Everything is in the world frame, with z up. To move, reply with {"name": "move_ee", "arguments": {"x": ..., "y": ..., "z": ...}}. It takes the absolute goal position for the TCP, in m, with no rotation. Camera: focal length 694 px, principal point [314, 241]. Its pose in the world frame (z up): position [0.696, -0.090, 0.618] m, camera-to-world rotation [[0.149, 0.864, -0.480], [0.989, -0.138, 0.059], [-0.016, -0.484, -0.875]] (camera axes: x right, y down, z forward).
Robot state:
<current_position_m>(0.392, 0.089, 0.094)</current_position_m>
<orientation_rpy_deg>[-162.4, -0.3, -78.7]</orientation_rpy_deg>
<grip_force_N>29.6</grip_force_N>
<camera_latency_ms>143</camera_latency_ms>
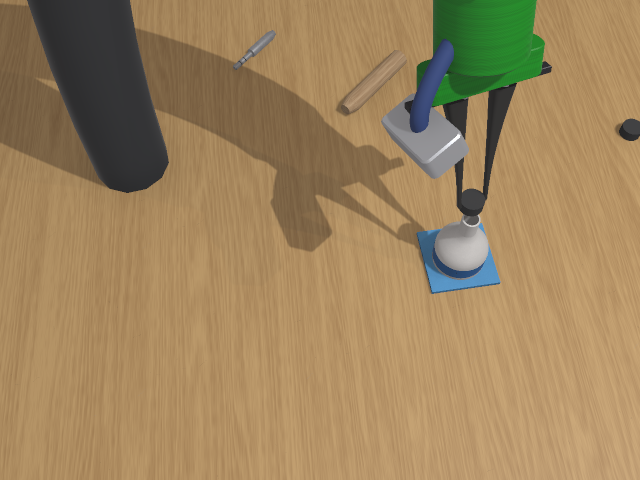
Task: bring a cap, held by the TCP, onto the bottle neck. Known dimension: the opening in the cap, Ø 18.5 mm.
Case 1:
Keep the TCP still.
{"name": "move_ee", "arguments": {"x": 0.392, "y": 0.089, "z": 0.094}}
